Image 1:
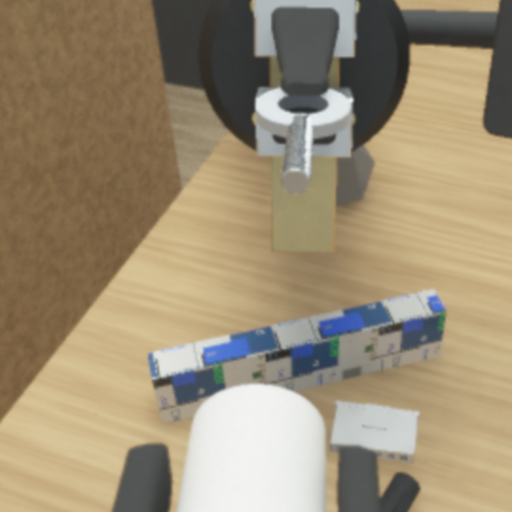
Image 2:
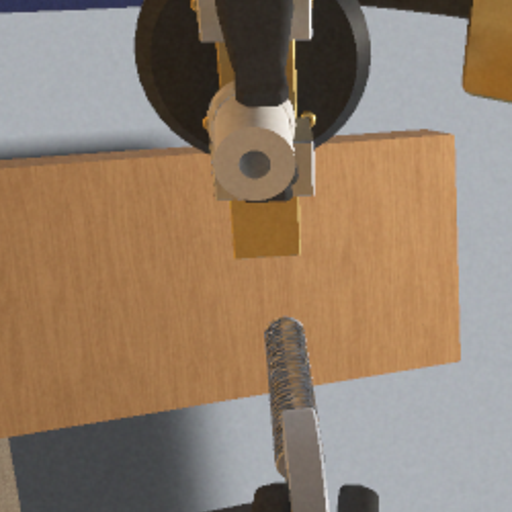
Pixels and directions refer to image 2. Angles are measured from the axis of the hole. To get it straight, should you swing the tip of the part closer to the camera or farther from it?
closer
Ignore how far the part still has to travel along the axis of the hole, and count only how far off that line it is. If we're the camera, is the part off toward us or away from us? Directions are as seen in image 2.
toward us
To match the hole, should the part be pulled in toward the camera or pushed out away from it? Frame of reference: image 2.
Pushed out
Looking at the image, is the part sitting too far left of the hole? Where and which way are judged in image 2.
No
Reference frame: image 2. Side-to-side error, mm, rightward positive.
2 mm
